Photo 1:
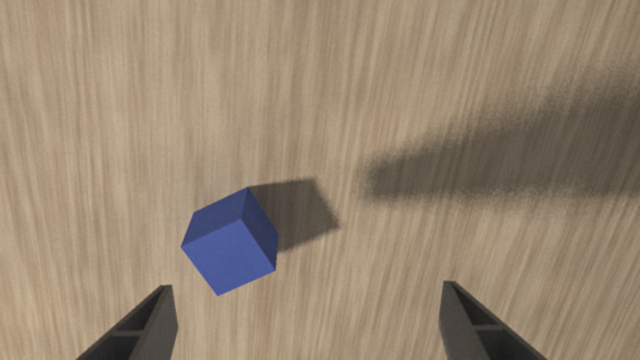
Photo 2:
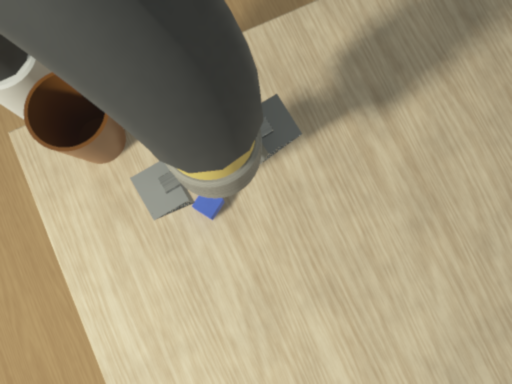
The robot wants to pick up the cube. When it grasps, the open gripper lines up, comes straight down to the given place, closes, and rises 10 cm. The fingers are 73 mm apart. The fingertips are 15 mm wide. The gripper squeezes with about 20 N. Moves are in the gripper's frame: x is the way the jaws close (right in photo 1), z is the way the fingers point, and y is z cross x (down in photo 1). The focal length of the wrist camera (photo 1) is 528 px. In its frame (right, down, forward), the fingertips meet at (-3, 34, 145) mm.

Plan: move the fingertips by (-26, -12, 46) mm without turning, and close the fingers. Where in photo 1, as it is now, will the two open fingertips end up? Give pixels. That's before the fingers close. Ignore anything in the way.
(125, 191) and (338, 189)

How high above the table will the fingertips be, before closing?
11 mm

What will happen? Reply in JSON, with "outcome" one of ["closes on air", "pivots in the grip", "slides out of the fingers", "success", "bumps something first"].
{"outcome": "slides out of the fingers"}

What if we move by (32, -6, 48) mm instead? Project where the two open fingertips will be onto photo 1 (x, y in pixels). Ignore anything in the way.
(295, 203) and (501, 201)
